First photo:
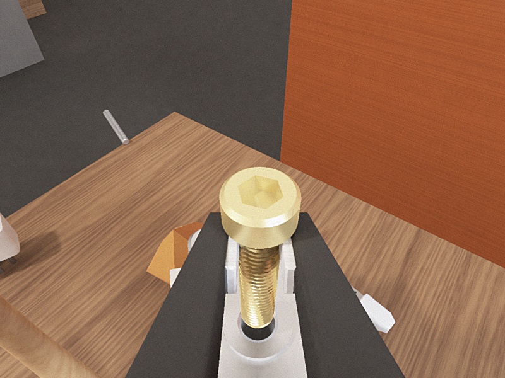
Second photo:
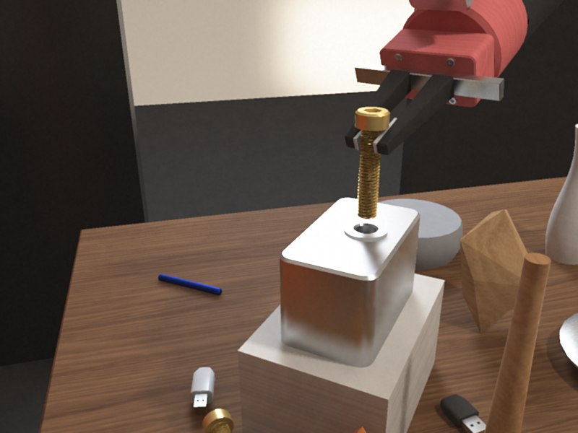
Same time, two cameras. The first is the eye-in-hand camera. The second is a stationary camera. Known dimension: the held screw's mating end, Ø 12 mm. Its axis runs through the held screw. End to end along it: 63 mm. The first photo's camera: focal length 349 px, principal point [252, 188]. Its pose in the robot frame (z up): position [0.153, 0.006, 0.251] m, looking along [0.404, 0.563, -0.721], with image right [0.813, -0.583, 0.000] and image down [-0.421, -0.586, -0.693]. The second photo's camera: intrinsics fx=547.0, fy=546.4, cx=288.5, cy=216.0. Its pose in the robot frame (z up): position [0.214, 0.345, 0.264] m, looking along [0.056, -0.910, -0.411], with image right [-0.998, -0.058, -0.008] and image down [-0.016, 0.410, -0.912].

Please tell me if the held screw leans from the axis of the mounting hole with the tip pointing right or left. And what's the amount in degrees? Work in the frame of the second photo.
0.1 degrees left
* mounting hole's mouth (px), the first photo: [257, 321]
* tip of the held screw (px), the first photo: [257, 312]
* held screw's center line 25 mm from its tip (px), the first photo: [258, 276]
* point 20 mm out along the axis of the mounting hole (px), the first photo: [258, 296]
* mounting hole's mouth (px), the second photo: [365, 228]
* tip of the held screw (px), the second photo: [366, 215]
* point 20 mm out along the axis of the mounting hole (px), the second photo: [367, 197]
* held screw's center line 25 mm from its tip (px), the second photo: [369, 175]
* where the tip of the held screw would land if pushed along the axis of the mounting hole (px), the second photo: [366, 228]
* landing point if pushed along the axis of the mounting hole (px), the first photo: [257, 321]
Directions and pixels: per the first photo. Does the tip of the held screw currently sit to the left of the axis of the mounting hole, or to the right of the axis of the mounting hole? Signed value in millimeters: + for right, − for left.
-0.2
